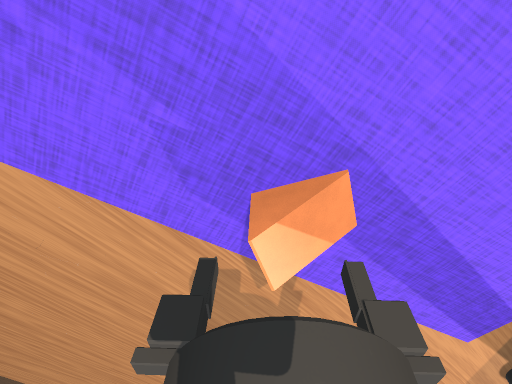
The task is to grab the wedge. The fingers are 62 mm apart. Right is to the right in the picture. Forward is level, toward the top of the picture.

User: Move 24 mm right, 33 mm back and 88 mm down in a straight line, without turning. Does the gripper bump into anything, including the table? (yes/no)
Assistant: yes
